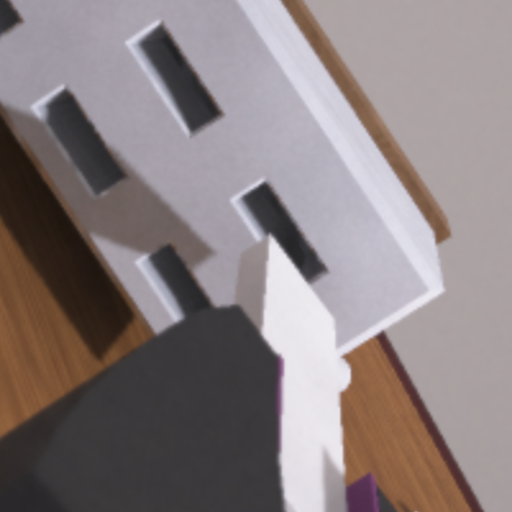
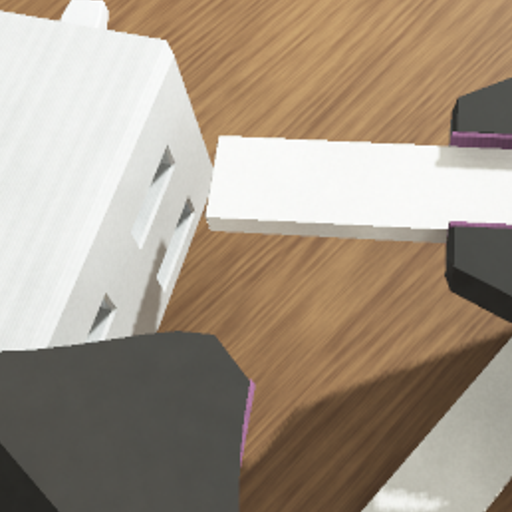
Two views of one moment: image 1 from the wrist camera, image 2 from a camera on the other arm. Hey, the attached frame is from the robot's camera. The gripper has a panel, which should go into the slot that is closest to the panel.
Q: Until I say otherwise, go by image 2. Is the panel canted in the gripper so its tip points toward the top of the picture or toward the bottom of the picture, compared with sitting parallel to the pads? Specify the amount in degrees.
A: 0 degrees

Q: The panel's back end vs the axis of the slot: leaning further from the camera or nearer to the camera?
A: further

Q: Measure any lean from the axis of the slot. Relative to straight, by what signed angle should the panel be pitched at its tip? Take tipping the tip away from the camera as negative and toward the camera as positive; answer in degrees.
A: -5°

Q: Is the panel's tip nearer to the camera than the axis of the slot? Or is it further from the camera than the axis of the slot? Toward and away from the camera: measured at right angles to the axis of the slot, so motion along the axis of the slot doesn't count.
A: further

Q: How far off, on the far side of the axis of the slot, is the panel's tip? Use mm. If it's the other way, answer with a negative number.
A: 4.0

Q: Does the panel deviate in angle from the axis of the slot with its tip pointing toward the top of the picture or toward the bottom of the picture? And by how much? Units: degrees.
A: down, 9 degrees

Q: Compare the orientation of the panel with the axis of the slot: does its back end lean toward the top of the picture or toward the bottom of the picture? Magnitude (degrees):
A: up, 9 degrees

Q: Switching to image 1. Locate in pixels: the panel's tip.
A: x=287, y=286

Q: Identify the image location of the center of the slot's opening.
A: x=279, y=235

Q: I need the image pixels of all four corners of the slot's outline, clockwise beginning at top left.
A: x=234, y=200, x=264, y=181, x=324, y=271, x=294, y=290

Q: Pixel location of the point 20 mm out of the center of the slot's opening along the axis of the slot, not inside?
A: x=265, y=265

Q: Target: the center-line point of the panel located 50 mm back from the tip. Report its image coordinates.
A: x=282, y=470

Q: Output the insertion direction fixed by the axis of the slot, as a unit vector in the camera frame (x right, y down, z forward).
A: [0.06, -0.07, 1.00]

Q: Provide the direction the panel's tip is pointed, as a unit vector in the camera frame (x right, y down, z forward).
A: [-0.03, -0.22, 0.97]

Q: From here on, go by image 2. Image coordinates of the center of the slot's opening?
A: x=154, y=196

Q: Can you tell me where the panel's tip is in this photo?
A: x=214, y=182

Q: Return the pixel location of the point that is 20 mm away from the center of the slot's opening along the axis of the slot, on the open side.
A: x=254, y=217

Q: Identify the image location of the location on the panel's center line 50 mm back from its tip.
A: x=476, y=195

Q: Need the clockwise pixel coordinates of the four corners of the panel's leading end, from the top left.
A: x=218, y=135, x=223, y=151, x=210, y=230, x=204, y=216

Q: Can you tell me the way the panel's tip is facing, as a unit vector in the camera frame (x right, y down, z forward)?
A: [-1.00, -0.05, 0.07]

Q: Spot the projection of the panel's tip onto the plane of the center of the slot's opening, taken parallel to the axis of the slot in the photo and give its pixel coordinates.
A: x=167, y=173

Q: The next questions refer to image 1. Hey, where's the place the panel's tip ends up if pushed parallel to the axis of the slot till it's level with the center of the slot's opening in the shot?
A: x=293, y=270
